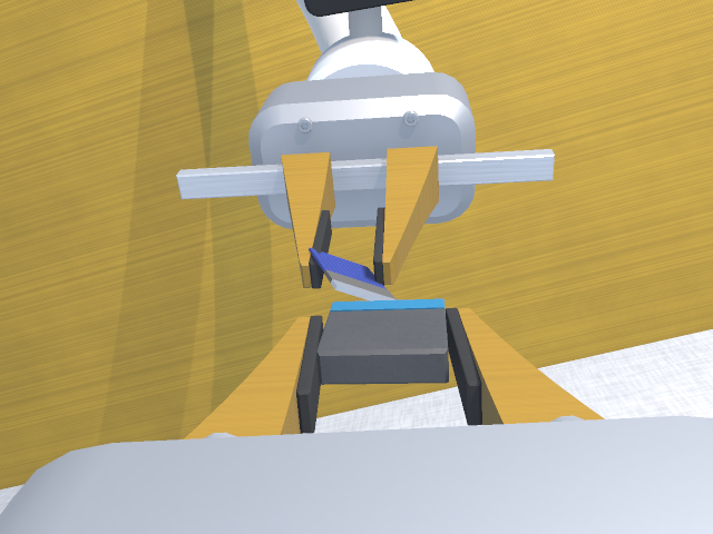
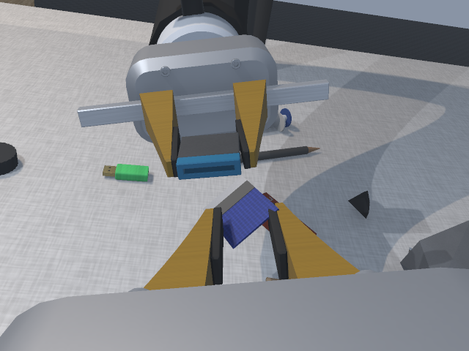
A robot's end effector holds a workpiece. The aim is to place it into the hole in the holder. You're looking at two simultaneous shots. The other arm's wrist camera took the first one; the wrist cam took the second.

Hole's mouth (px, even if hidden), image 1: [388, 314]
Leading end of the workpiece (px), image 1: [369, 298]
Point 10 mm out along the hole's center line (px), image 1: [390, 296]
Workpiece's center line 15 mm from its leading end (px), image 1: [350, 273]
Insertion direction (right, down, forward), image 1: [-0.10, 0.33, -0.94]
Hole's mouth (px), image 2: [208, 169]
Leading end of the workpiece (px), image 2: [223, 193]
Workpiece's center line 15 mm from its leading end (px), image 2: [241, 212]
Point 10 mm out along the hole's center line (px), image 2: [207, 184]
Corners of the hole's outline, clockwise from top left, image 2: [183, 169], [234, 165], [234, 170], [184, 174]
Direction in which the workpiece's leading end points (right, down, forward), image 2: [-0.37, -0.36, 0.86]
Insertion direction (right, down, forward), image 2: [0.00, -0.49, 0.87]
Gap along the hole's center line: 13.8 mm
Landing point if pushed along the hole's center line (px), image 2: [223, 173]
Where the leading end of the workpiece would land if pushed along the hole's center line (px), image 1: [364, 322]
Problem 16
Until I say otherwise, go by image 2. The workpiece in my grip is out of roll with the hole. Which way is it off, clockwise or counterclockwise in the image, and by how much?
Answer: Counterclockwise, by 28°.
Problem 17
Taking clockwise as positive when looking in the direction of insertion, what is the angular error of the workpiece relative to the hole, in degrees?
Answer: -28°
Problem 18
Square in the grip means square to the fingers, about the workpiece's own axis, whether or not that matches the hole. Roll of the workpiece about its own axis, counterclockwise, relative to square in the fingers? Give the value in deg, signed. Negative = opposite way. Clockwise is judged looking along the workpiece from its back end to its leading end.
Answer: +29
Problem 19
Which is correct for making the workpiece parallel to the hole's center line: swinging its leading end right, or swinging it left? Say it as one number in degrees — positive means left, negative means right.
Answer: -21
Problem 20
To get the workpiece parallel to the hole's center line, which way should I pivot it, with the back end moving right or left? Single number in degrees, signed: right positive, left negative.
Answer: -21
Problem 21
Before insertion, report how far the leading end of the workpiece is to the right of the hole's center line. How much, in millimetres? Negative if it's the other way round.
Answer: +5.2
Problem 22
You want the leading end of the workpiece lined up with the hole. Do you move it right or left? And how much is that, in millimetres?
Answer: 5.2 mm left
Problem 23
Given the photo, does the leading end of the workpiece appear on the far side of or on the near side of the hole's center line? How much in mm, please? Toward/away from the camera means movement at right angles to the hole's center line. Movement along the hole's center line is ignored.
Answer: 1.0 mm to the far side
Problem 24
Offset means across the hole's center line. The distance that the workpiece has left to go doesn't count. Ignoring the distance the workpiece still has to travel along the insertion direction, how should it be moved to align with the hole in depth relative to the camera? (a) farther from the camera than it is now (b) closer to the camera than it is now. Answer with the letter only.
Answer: b
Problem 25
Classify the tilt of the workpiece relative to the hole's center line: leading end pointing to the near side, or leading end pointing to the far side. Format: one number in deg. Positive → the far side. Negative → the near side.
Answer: +8
